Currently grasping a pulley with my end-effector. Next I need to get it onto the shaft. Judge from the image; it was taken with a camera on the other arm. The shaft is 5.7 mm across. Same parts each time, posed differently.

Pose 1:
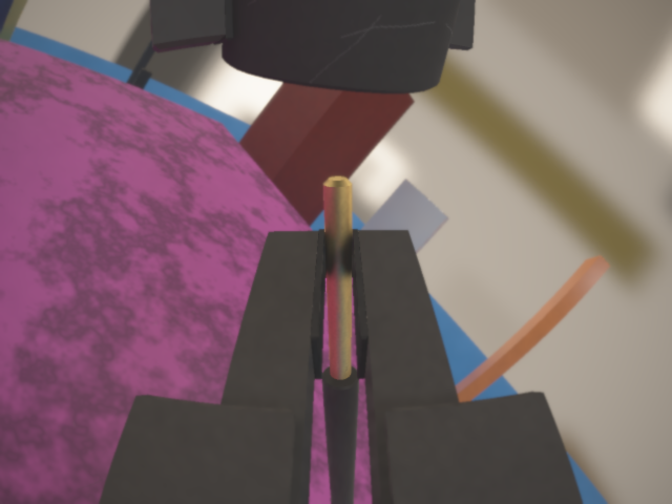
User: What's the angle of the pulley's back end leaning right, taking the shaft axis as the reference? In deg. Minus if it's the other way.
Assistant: +8.4

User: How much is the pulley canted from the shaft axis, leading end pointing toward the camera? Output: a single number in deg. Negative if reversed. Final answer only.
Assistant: -19.9

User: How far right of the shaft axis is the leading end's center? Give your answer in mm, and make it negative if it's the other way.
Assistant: -1
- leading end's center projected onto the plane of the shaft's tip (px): [334, 177]

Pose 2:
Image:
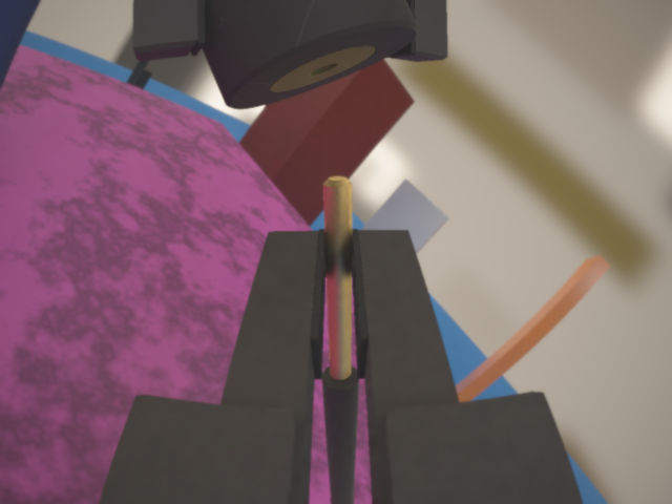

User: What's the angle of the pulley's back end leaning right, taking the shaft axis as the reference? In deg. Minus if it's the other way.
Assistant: -20.9

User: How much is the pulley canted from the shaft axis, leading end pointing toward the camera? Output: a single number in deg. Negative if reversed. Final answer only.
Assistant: +5.9

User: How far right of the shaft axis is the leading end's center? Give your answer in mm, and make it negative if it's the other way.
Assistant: -2
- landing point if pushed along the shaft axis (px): [325, 174]

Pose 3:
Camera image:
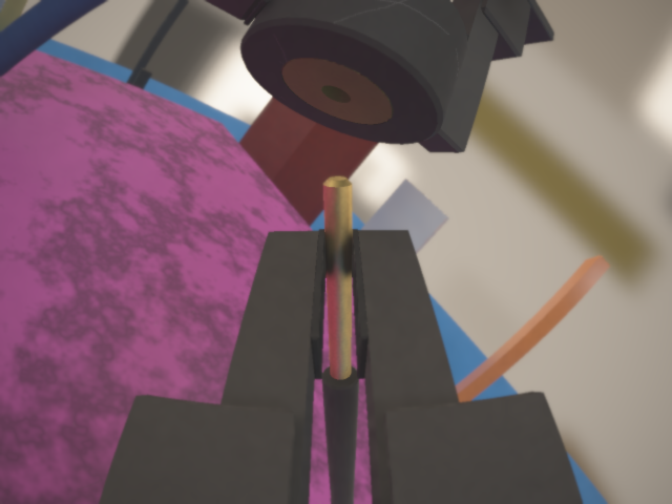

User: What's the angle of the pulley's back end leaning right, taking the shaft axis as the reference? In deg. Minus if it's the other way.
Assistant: +23.2

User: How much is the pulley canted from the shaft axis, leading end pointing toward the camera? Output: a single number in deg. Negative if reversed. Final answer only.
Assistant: +26.0

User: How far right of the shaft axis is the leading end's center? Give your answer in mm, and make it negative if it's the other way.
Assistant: 0
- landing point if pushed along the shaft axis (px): [337, 178]

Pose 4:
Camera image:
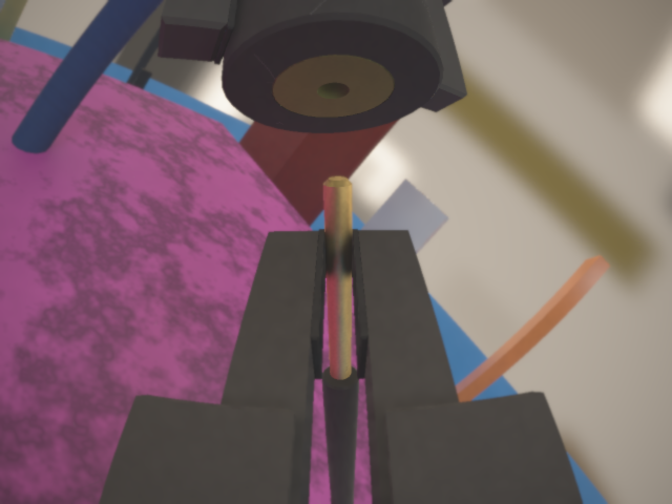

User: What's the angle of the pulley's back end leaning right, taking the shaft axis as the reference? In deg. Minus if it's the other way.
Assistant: -2.3

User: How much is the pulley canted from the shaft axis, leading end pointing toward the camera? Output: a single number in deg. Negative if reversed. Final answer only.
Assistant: +29.1

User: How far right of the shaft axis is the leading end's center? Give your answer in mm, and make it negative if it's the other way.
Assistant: 0
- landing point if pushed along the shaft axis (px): [335, 179]
